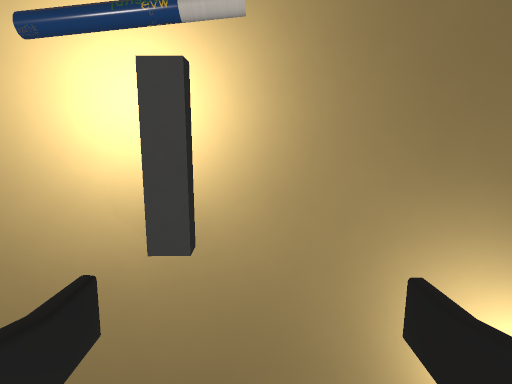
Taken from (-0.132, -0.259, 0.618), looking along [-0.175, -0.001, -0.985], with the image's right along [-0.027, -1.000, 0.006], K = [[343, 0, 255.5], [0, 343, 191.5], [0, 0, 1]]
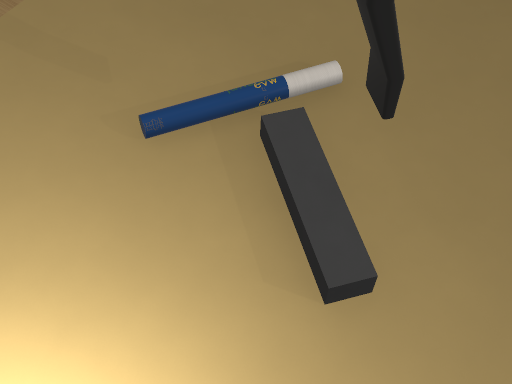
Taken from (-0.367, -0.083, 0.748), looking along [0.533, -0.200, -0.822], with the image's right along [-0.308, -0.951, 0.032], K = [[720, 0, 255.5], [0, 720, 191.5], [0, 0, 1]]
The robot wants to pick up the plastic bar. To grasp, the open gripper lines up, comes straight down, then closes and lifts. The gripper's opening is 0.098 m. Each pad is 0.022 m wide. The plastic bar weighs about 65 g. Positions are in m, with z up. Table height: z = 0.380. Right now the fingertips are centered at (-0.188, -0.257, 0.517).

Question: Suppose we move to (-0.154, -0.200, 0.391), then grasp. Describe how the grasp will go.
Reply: It's held firmly, and lifts cleanly.

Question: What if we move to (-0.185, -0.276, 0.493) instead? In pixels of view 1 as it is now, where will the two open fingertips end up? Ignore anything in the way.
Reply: (174, 267) and (427, 268)

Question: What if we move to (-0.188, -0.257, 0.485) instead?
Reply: (133, 268) and (371, 269)

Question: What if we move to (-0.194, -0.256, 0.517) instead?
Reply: (98, 325) and (401, 327)

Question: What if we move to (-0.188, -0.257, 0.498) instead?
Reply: (120, 282) and (383, 283)

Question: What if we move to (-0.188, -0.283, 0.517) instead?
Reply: (180, 304) and (486, 306)

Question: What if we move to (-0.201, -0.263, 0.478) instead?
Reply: (156, 289) and (380, 291)

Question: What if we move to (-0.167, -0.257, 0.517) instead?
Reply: (91, 242) and (408, 245)

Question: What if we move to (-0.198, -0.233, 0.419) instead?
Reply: (133, 241) and (295, 242)
